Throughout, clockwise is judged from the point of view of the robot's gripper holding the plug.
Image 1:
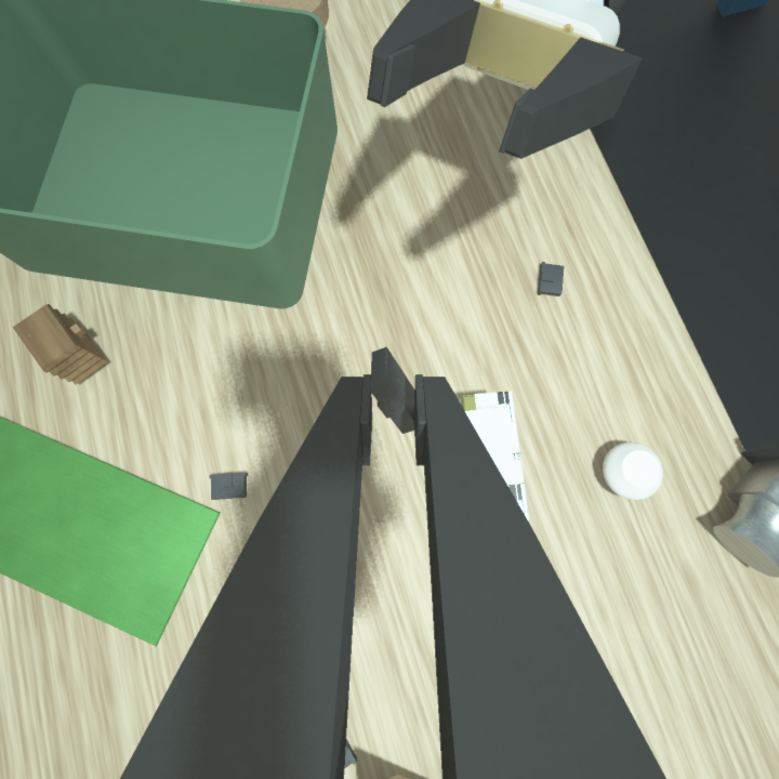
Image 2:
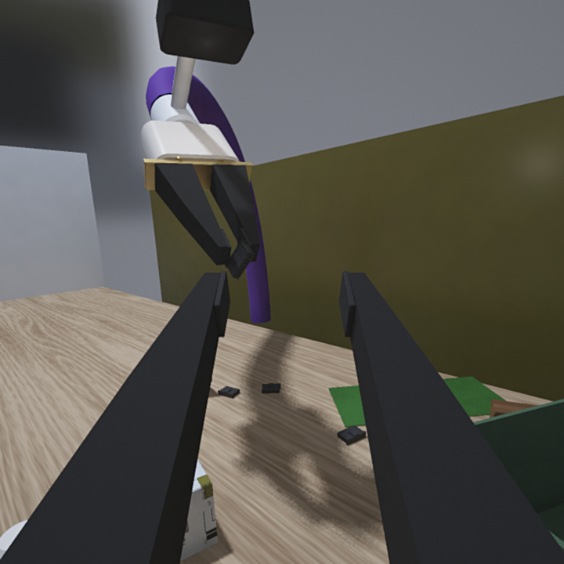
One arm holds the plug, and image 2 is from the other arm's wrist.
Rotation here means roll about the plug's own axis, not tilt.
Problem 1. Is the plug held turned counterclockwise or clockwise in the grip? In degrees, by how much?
Counterclockwise, 26°
